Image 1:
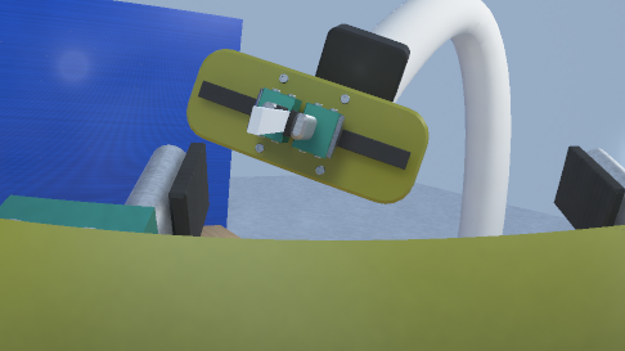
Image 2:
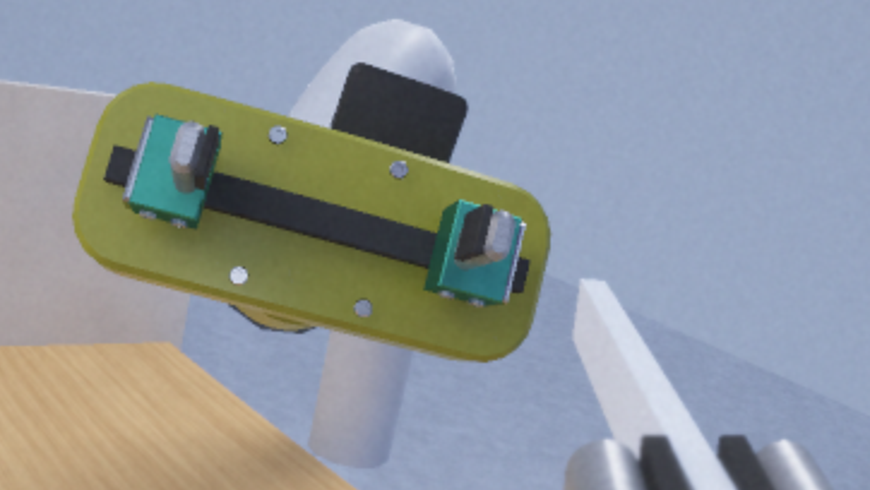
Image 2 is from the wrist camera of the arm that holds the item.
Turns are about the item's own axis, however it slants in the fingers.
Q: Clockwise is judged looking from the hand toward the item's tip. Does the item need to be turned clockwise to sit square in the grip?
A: No
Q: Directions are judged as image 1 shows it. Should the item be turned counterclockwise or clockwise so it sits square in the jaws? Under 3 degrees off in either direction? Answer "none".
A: Clockwise
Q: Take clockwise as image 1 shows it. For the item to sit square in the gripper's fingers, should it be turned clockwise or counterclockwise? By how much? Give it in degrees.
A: Clockwise, 5 degrees
